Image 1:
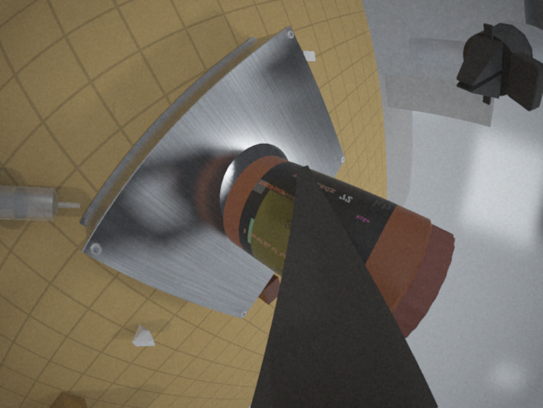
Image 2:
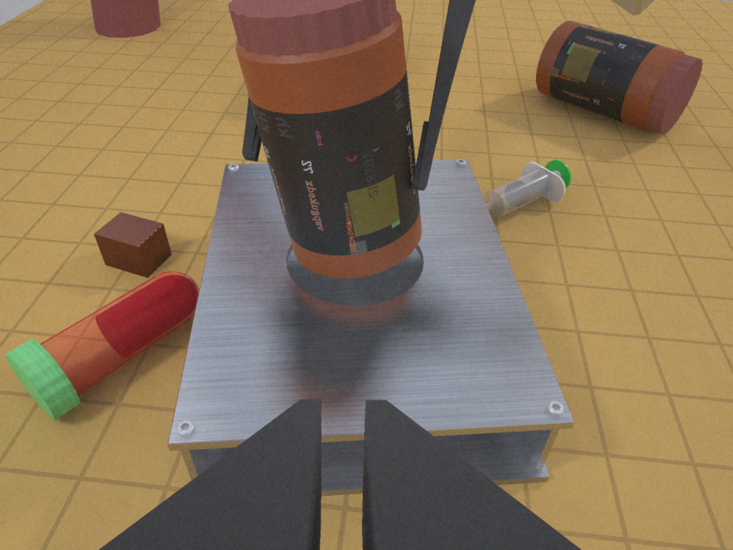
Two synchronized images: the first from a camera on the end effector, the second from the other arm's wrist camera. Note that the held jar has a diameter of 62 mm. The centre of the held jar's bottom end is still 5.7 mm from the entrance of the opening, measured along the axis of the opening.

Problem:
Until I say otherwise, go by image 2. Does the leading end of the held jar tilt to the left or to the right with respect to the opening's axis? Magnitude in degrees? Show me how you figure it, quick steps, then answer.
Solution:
Leading end at (357, 238)
50 mm back along its center line: (339, 144)
If it were straight, that would be at (358, 144)
The difference has a component of 19.2 px to the left
At about 2.38 px/mm, that's 19.2 / 2.38 = 8.1 mm
Its rear end leans asin(8.1 / 50) = 9° that way, so its leading end points to the right
Final answer: 9° right

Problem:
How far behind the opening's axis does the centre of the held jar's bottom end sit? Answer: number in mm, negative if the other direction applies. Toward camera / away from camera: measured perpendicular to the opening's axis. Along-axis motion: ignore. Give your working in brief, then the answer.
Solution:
Image 2: leading end at (357, 238), opening at (355, 257)
Image 1: leading end at (258, 201), opening at (260, 191)
Let g be the gap along the axis, d the offset away from image 2's camera, and s the offset to the right in image 2
s ≈ 1.0 mm
In image 2 it looks 9.3 mm out along the axis: 0.77 g + 0.64 d = 9.3
In image 1 it looks 1.1 mm out along the axis: 0.72 g - 0.31 d - 0.62 s = 1.1
Solving: g = 5.7 mm, d = 7.7 mm
Final answer: 7.7

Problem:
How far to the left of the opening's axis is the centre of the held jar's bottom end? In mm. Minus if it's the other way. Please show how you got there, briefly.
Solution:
Leading end at (357, 238), opening at (355, 257)
Gap along the axis ≈ 5.7 mm
Pushed straight in, it lands at (357, 247)
Its miss has a component of 2.1 px to the right
Scale that way ≈ 2.08 px/mm
Offset = 2.1 / 2.08 = 1.0 mm
Final answer: -1.0
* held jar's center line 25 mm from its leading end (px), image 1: (289, 217)
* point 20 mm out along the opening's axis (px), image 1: (282, 199)
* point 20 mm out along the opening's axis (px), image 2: (355, 223)
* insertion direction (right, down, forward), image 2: [-0.02, 0.75, 0.67]
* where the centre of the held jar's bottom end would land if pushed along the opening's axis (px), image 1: (253, 199)

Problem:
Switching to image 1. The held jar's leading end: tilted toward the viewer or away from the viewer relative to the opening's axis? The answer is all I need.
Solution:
toward
